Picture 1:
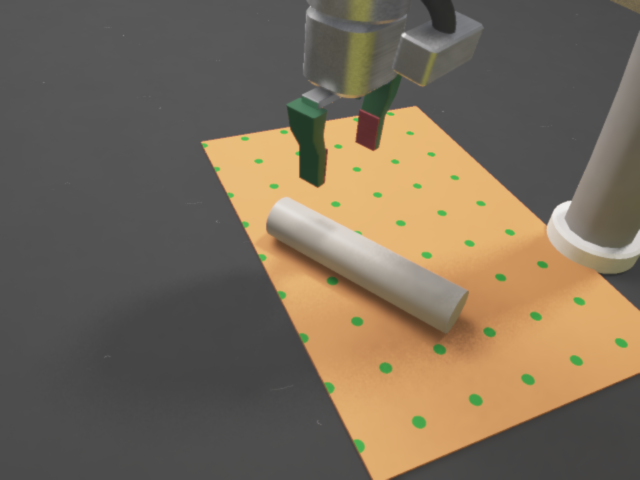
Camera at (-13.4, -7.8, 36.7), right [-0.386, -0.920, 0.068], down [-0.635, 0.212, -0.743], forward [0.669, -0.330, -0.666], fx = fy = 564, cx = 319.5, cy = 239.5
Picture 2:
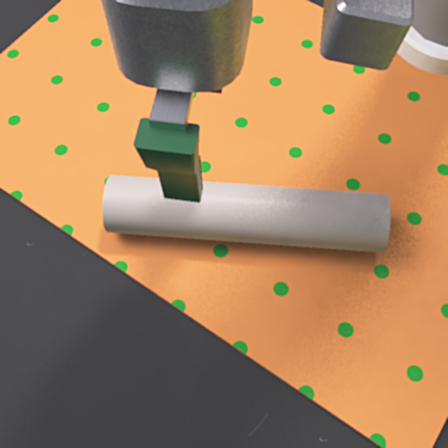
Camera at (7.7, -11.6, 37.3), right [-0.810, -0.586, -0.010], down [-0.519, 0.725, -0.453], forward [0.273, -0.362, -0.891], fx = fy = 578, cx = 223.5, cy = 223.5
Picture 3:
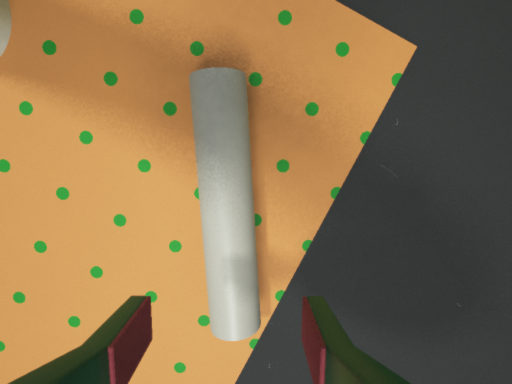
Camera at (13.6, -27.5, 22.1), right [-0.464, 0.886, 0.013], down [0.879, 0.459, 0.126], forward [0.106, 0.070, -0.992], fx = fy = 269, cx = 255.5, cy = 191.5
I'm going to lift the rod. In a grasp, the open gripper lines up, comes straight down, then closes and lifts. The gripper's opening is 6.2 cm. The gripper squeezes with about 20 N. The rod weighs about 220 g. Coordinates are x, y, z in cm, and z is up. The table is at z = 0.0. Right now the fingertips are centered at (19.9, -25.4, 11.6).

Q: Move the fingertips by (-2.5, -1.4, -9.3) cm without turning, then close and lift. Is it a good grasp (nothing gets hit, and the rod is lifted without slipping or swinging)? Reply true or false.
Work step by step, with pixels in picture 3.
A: Open fingertips: (195, 207) and (278, 208)
Their height above the table: 2.3 cm
Way in: clear.
The fingers overlap it by 1.7 cm from their tips.
Width at the pads: 4.0 cm
Once gripped, the pads press on it about 5° from head-on.
Weight: about 220 g
Center of mass: (227, 207), 0.1 cm horizontally from the middle of where it's gripped
The pads can hold that.
Answer: true
